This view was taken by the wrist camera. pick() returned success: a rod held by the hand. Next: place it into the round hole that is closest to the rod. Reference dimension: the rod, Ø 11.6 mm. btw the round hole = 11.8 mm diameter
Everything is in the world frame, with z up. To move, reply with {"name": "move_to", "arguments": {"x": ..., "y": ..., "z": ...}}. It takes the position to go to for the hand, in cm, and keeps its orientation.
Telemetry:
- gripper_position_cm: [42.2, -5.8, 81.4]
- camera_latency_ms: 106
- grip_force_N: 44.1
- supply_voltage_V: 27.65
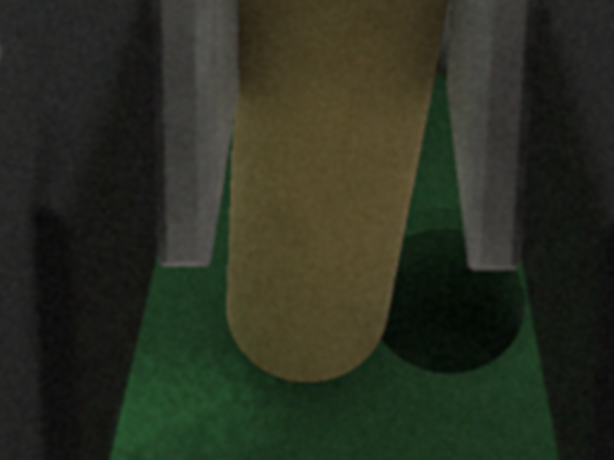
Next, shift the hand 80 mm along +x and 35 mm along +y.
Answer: {"name": "move_to", "arguments": {"x": 50.2, "y": -2.3, "z": 81.4}}
